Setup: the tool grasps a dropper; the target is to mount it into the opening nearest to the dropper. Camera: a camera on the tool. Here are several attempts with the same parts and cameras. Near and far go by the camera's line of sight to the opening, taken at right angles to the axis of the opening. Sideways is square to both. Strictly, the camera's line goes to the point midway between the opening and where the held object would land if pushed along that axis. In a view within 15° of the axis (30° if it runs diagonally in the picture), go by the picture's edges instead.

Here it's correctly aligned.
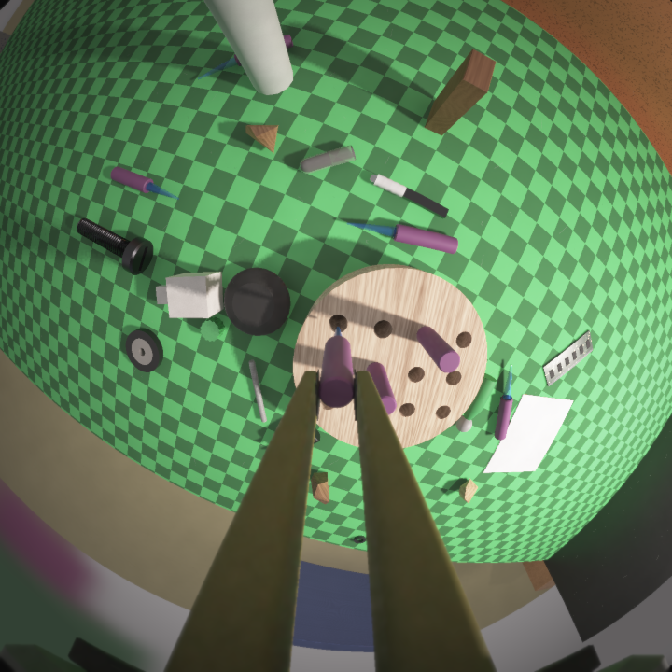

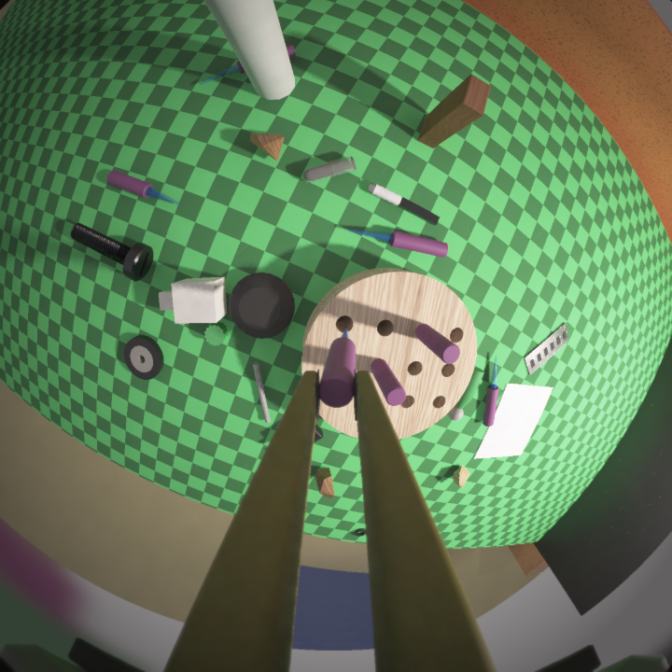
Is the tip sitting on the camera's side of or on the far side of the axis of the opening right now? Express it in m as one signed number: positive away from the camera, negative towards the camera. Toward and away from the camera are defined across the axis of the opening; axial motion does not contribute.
-0.0038

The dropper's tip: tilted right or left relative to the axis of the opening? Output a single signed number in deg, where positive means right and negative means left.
8.5

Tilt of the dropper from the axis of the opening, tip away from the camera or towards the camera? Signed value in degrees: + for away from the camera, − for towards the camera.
4.7

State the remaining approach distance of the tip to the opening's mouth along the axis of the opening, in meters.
Unclear at this size: probably 0.0060 to 0.0320 m. A closer look would help.

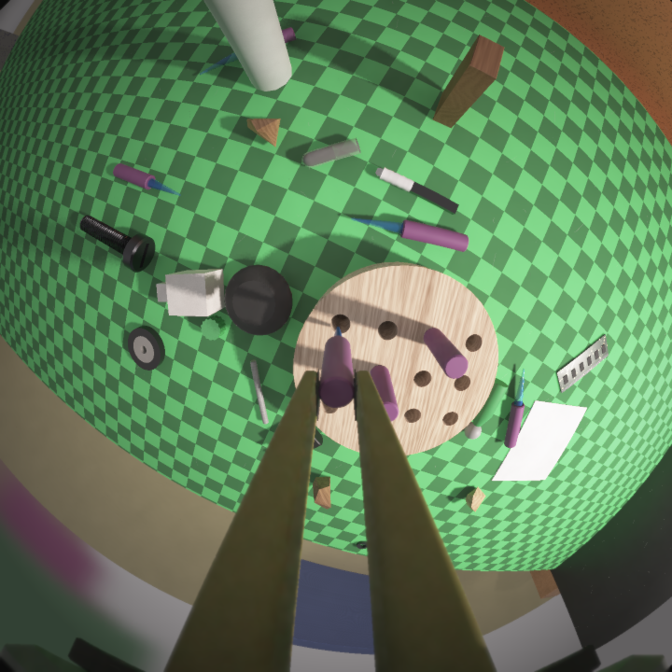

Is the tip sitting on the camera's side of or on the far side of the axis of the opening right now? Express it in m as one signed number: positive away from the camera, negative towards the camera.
0.0031

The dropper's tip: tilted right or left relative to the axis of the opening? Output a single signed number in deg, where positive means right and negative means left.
-2.7

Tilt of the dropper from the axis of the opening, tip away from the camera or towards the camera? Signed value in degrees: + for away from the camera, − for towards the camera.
0.5

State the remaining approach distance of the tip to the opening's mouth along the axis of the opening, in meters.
Unclear at this size: probably 0.0000 to 0.0040 m. A closer look would help.

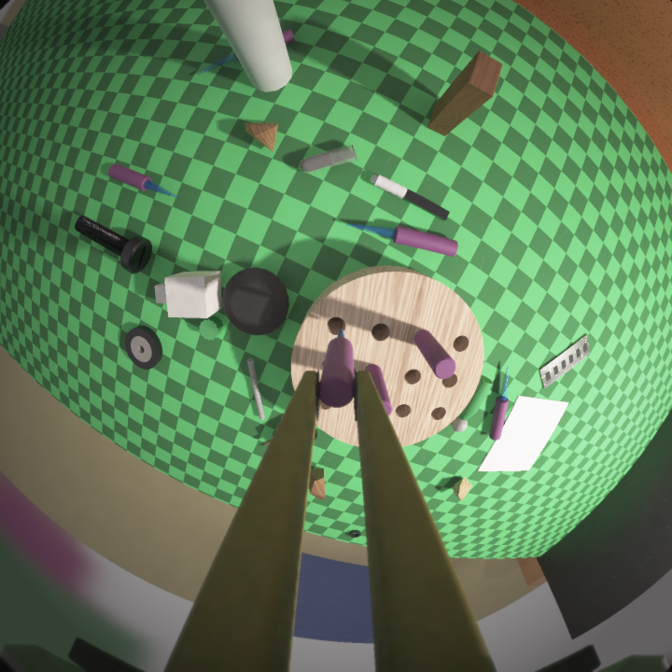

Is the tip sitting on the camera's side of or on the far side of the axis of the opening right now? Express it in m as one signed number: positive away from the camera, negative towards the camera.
-0.0009

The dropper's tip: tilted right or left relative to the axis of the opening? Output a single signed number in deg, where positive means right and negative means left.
1.7

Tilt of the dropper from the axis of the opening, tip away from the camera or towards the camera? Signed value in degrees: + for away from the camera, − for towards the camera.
3.0

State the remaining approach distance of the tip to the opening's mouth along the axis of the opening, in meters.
Unclear at this size: probably 0.0000 to 0.0160 m. A closer look would help.

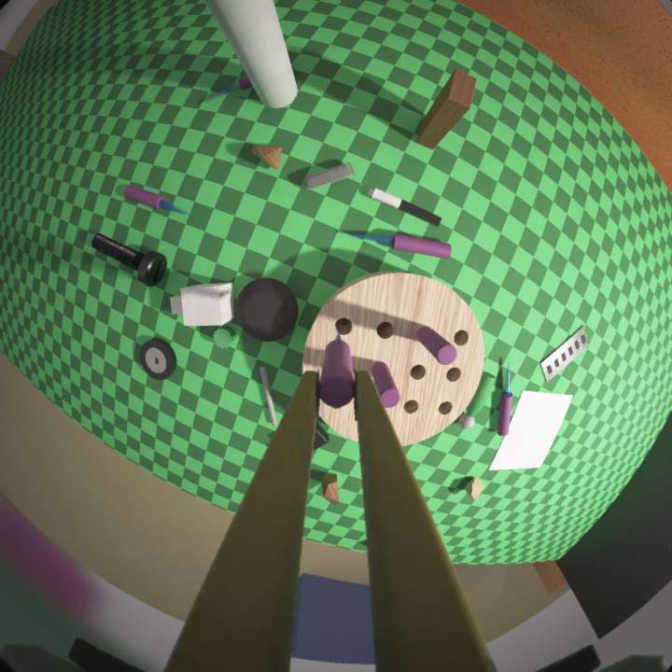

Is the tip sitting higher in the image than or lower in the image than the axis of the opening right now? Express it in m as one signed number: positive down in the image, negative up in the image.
-0.0008

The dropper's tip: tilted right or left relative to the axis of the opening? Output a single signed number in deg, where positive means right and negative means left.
0.0

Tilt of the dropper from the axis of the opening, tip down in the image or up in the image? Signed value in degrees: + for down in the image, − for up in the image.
0.0

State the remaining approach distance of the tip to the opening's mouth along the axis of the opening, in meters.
Unclear from nearly end-on: probably 0.0070 to 0.0330 m. A side view would help.

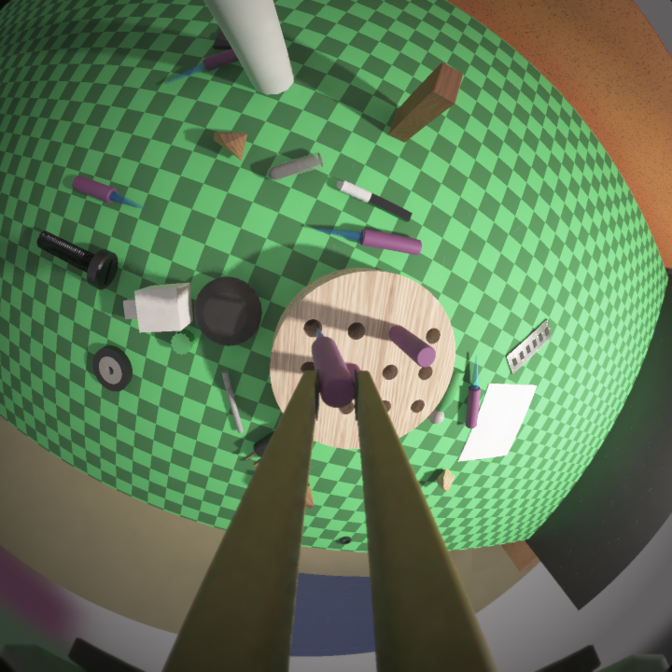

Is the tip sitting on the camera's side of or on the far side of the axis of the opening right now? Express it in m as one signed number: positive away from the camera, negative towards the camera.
-0.0027

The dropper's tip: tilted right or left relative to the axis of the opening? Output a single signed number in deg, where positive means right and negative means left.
0.9

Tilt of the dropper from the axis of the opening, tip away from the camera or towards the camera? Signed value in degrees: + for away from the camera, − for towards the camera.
-0.4

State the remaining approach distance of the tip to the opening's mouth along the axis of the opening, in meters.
Unclear at this size: probably 0.0000 to 0.0200 m. A closer look would help.

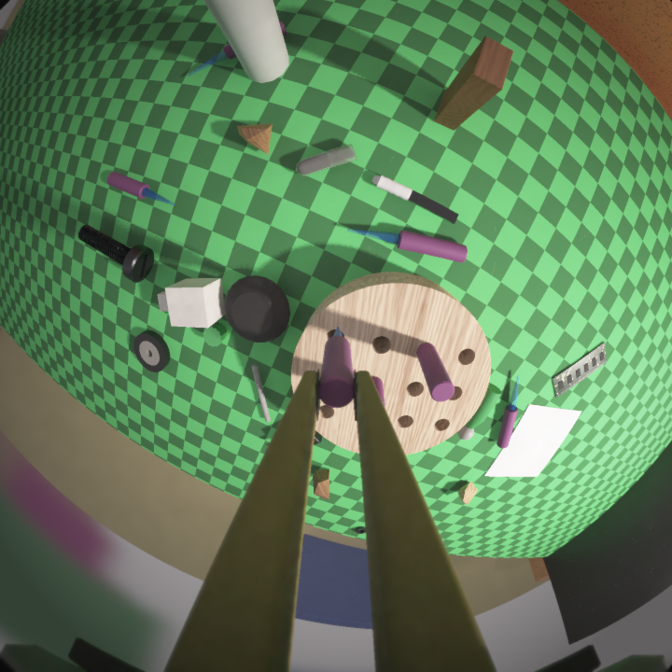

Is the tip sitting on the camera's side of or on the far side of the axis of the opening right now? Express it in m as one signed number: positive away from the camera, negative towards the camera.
-0.0102

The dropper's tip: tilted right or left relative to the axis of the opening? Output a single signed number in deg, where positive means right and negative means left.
-3.1

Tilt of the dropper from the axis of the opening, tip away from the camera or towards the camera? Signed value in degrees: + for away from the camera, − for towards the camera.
6.1
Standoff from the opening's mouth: 0.0020 m

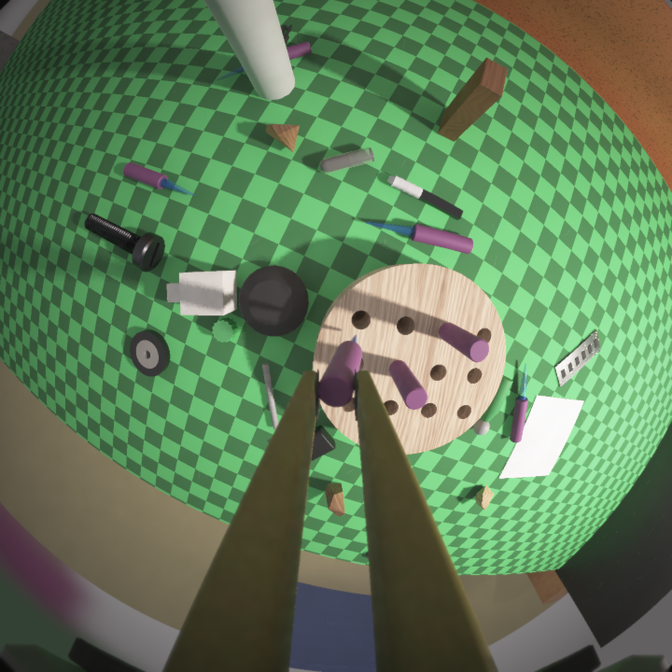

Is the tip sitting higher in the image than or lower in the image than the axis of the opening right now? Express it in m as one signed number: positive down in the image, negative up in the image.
0.0109

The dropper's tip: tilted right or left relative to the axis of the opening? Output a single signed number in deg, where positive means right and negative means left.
9.2

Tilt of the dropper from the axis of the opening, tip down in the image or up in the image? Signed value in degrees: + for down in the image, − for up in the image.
-0.6

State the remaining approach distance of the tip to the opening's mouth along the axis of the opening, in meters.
Unclear from nearly end-on: probably 0.0000 to 0.0110 m. A side view would help.
